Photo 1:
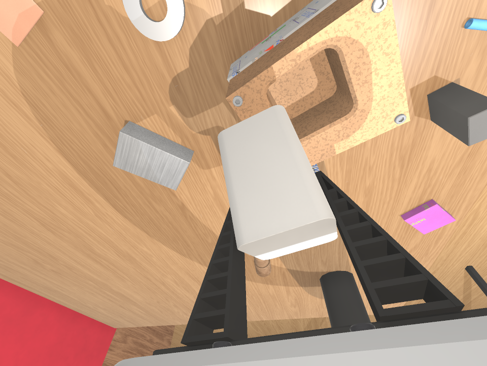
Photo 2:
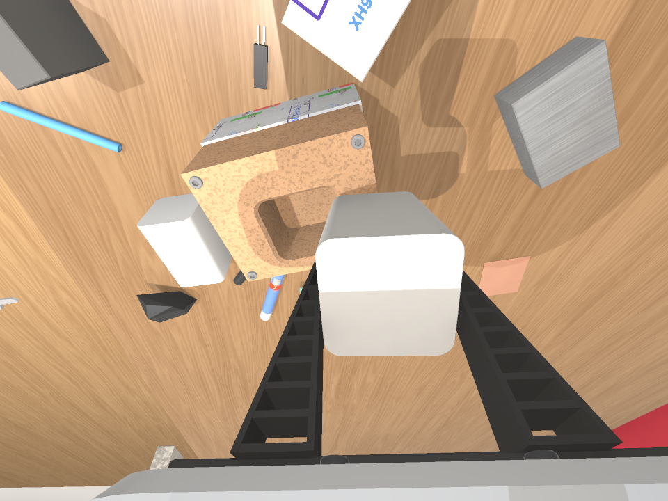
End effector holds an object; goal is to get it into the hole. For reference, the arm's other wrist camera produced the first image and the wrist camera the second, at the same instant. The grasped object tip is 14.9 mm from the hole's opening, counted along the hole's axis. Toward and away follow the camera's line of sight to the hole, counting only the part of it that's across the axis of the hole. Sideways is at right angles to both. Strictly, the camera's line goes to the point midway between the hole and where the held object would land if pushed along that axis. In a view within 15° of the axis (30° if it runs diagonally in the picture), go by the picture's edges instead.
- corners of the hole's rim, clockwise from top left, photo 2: [253, 205], [334, 186], [350, 250], [282, 264]
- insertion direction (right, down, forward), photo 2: [-0.03, -0.66, 0.75]
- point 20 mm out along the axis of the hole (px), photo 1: [319, 115]
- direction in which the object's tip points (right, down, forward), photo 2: [0.07, -0.38, 0.92]
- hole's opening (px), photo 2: [305, 229]

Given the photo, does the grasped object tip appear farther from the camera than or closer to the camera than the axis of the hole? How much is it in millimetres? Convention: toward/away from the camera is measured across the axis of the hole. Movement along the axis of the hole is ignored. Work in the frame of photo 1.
farther, 6.1 mm
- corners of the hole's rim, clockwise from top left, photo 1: [262, 91], [335, 42], [357, 111], [293, 144]
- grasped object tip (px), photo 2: [374, 233]

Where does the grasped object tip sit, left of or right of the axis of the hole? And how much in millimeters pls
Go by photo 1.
left, 37.2 mm

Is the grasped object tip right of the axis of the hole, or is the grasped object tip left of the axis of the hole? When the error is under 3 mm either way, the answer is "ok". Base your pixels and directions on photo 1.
left
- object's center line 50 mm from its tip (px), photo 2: [383, 276]
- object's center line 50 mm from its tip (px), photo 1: [281, 211]

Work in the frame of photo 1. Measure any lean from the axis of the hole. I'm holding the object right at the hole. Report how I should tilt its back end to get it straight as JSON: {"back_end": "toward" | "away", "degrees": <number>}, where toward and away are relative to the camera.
{"back_end": "toward", "degrees": 19}

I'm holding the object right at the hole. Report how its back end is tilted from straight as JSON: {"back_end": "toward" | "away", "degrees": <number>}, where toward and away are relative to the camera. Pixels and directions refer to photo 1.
{"back_end": "away", "degrees": 19}
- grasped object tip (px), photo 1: [259, 141]
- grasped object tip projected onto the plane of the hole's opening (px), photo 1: [258, 130]
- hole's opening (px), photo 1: [311, 101]
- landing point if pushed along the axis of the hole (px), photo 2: [370, 217]
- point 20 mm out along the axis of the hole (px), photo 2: [303, 252]

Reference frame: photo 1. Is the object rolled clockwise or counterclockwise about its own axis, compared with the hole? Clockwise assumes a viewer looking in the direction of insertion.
clockwise
